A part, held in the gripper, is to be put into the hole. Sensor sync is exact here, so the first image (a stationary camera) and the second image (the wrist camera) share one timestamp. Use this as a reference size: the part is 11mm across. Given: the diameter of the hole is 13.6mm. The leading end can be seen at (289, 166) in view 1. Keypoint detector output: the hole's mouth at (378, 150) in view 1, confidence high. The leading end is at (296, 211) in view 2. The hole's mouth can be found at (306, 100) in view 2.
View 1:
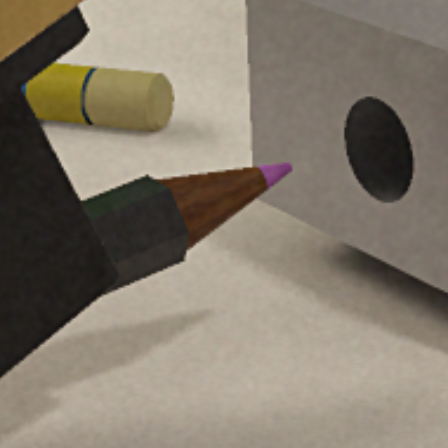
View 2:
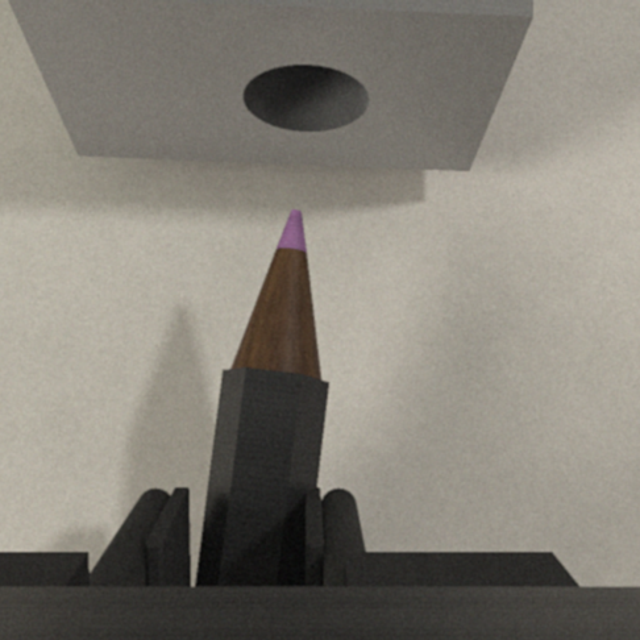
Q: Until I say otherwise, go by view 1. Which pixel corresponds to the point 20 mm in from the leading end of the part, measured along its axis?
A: (145, 226)
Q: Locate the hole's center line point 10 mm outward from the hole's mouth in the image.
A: (314, 169)
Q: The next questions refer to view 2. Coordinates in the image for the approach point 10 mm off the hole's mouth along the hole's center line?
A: (302, 186)
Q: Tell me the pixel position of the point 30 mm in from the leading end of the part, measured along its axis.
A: (260, 501)
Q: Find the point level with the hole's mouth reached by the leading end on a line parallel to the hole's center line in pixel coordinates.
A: (300, 95)
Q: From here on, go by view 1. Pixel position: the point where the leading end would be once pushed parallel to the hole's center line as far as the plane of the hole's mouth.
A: (375, 141)
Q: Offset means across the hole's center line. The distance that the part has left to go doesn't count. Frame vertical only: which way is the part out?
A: Toward the top
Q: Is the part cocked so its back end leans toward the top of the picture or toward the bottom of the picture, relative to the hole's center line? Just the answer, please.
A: Down
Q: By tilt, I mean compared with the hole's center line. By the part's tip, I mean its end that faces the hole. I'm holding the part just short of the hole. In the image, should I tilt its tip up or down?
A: Down
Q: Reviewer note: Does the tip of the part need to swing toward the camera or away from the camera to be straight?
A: The tip needs to swing 8° away from the camera.
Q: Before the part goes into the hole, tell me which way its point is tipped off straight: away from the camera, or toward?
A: Toward
